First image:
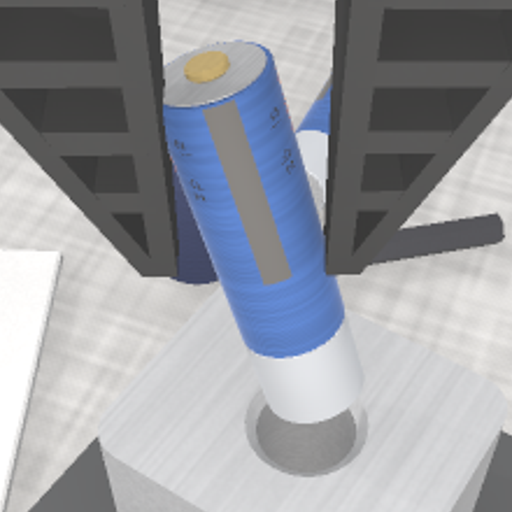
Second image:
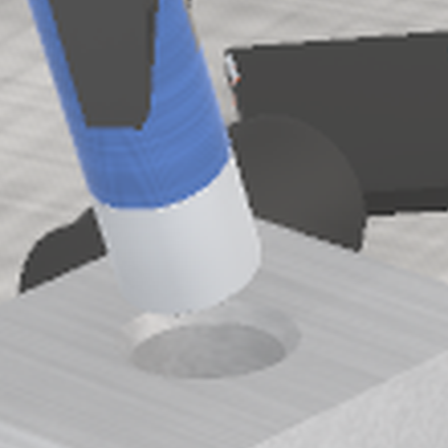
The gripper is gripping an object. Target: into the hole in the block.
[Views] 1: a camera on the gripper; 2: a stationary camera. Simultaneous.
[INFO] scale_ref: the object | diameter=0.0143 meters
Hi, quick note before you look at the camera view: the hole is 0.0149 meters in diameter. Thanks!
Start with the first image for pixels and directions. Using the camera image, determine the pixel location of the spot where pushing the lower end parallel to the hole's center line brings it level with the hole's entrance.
(313, 413)

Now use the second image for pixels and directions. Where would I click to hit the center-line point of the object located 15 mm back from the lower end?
(153, 148)

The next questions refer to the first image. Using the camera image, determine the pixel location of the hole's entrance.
(306, 422)

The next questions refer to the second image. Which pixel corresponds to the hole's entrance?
(207, 339)

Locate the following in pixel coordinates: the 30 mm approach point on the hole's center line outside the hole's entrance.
(196, 49)

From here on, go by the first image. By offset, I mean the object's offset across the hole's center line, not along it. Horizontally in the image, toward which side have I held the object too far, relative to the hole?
The right.

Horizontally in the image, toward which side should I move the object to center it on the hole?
The left.

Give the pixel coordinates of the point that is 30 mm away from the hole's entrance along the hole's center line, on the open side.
(315, 288)

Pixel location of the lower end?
(315, 387)

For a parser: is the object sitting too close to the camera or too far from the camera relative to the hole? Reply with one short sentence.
It is too far from the camera.

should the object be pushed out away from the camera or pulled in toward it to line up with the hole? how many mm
pulled in toward the camera, 2 mm

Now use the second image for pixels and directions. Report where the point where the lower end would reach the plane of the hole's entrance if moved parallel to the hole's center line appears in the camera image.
(193, 334)

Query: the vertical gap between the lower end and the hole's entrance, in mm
7 mm

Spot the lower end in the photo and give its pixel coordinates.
(190, 270)

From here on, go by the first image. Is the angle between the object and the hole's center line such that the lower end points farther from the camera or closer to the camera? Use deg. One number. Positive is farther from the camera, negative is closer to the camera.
-8

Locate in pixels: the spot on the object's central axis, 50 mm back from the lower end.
(208, 72)

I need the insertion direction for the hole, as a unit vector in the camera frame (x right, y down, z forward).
[-0.04, 0.60, 0.80]
